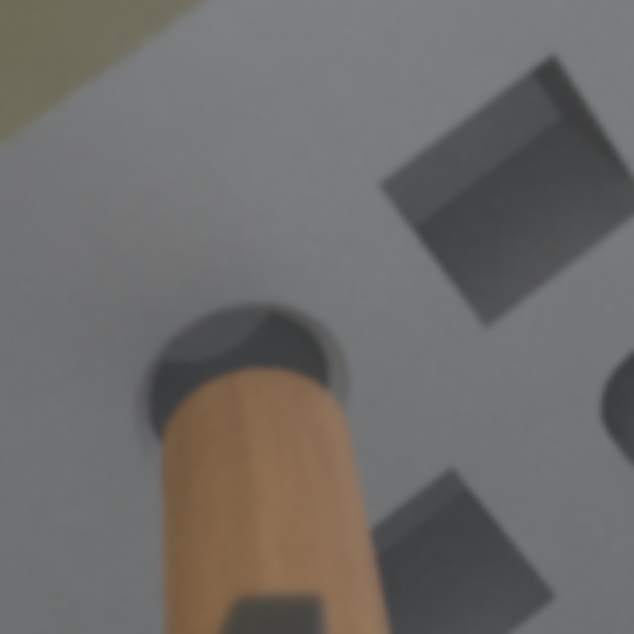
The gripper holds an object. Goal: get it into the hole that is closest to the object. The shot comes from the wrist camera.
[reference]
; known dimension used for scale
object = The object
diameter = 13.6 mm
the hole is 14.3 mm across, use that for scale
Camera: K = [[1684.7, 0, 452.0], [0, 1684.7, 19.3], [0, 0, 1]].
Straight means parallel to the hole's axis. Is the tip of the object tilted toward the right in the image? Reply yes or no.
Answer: yes
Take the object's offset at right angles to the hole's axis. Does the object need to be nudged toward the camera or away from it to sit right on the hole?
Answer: Away from it
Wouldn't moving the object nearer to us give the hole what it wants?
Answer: No
